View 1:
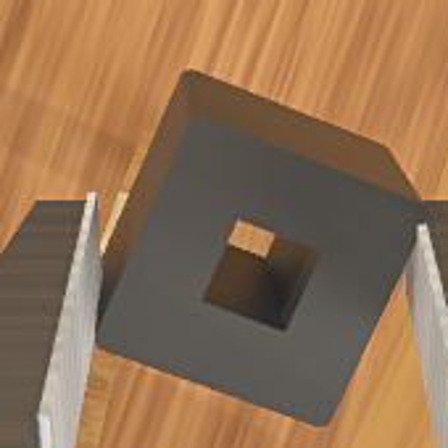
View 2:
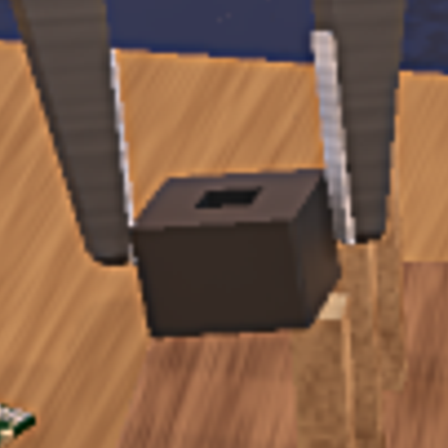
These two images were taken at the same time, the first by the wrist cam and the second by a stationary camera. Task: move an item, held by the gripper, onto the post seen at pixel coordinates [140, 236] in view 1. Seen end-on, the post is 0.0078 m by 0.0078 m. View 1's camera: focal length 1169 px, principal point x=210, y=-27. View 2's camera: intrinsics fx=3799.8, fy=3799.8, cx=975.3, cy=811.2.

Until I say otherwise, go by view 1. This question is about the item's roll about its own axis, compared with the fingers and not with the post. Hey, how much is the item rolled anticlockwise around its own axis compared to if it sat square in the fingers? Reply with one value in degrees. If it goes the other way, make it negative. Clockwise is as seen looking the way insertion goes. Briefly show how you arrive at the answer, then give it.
Across its leading end, its midline runs from x=139, y=168 to x=347, y=247
Square in the fingers, that would run from x=130, y=212 to x=357, y=204
So it's rolled about 24° clockwise
Answer: -24

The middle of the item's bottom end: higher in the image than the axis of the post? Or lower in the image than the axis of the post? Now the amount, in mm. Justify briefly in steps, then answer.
Leading end at x=244, y=208, post at x=140, y=236
Gap along the axis ≈ 3.4 mm
Pushed straight on, it lands at x=243, y=202
Its miss has a component of 34.1 px toward the top of the picture
Scale that way ≈ 9.11 px/mm
Offset = 34.1 / 9.11 = 3.7 mm
Answer: Higher, 3.7 mm

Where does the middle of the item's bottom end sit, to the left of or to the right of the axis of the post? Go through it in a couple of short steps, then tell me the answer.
Leading end at x=244, y=208, post at x=140, y=236
Gap along the axis ≈ 3.4 mm
Pushed straight on, it lands at x=243, y=202
Its miss has a component of 102.9 px to the right
Scale that way ≈ 9.1 px/mm
Offset = 102.9 / 9.1 = 11.3 mm
Answer: Right

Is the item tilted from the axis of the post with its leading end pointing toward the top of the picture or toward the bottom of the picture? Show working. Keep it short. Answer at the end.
Leading end at x=244, y=208
10 mm back along its center line: x=254, y=246
If it were straight, that would be at x=247, y=228
The difference has a component of 18.9 px toward the bottom of the picture
At about 10.16 px/mm, that's 18.9 / 10.16 = 1.9 mm
Its back end leans asin(1.9 / 10) = 11° that way, so its leading end points toward the top of the picture
Answer: Up

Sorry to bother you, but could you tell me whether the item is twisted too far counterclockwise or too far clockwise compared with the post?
Clockwise

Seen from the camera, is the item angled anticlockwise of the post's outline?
No
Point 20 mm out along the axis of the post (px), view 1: x=128, y=284
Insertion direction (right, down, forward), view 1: [0.00, 0.00, 1.00]
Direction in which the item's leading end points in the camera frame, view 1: [-0.07, -0.18, 0.98]
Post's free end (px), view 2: x=318, y=305
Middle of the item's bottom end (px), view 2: x=247, y=306
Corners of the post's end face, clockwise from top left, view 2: x=295, y=292, x=347, y=294, x=341, y=319, x=289, y=317
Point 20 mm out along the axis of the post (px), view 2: x=311, y=184
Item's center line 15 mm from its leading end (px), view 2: x=230, y=209
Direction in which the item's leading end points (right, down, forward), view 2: [0.08, 0.89, 0.45]
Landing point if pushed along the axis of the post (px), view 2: x=248, y=326
